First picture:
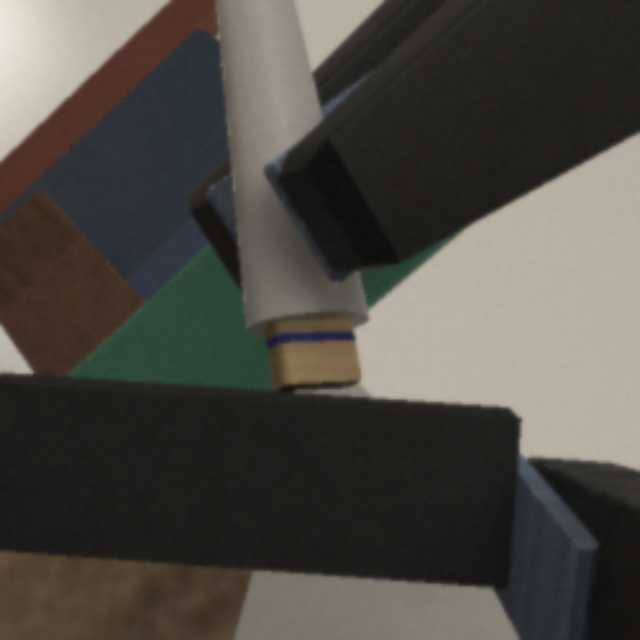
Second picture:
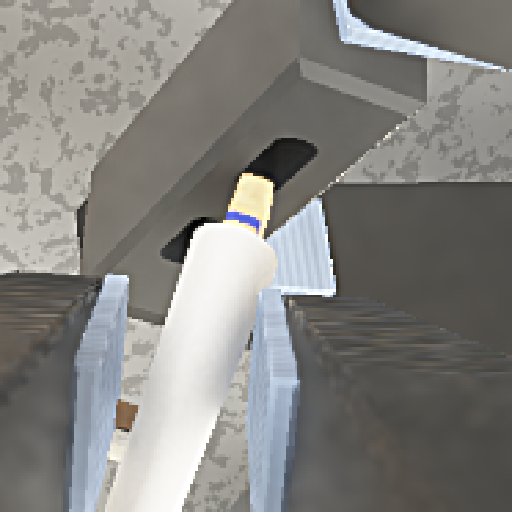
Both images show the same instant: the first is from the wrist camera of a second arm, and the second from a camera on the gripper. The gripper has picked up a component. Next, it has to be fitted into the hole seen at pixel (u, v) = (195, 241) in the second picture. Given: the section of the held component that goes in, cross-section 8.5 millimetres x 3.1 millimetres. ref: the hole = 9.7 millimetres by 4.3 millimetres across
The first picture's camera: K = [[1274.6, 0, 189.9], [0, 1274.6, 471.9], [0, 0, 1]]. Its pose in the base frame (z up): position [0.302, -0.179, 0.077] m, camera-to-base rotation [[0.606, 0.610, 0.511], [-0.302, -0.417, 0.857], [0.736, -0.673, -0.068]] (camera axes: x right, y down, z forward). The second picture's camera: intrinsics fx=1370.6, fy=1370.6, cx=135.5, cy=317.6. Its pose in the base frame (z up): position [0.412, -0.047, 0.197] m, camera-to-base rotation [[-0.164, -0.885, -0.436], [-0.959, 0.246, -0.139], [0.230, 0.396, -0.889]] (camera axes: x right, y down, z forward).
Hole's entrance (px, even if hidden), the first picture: (187, 387)
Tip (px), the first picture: (318, 386)
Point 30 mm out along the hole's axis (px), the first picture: (210, 65)
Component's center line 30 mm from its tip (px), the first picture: (269, 86)
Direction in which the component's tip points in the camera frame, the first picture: [0.14, 0.98, -0.16]
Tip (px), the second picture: (255, 195)
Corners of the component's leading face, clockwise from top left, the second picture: (242, 172), (274, 181), (268, 218), (238, 208)
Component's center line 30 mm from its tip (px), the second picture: (145, 501)
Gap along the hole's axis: 0.9 mm
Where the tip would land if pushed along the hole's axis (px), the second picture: (256, 187)
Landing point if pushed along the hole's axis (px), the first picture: (317, 396)
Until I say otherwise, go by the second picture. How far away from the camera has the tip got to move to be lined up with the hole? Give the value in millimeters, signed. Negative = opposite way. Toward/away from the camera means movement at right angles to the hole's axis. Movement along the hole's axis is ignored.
+10.9
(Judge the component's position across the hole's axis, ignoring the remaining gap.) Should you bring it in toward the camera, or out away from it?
Out away from it
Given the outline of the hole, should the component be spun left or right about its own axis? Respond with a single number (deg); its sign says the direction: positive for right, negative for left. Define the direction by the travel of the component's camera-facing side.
+24
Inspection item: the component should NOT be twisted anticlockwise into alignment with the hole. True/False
True
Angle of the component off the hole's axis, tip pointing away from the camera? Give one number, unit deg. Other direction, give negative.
-7
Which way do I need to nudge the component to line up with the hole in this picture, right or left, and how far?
Left, 5.4 mm
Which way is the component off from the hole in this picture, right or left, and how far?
Right, 5.4 mm
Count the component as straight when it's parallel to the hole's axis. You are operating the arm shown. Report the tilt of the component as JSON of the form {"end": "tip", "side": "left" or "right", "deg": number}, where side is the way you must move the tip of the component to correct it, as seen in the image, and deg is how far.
{"end": "tip", "side": "left", "deg": 15}
